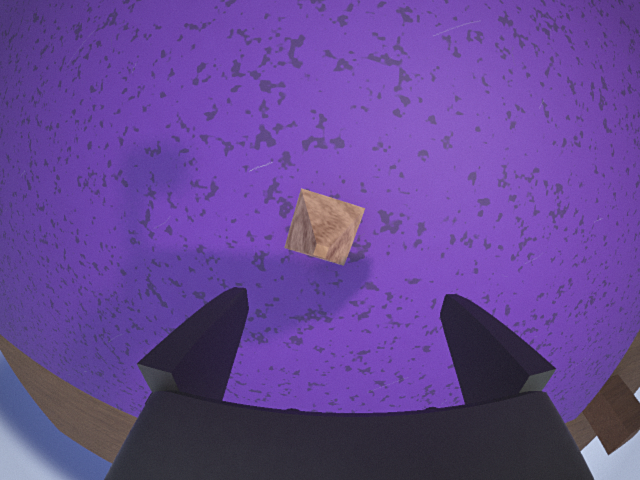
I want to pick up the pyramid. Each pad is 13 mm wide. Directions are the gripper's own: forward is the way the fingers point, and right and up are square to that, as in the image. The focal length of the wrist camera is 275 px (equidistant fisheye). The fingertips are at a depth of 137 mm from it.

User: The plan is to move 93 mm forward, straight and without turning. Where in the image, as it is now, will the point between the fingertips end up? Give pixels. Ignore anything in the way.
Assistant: (342, 239)

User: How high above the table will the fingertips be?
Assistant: -12 mm

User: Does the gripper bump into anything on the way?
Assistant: Yes

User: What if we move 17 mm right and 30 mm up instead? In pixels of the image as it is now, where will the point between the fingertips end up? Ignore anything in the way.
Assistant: (387, 252)

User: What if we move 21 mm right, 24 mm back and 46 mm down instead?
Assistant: (379, 397)

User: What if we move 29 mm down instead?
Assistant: (343, 345)

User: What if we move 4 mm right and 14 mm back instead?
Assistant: (357, 321)
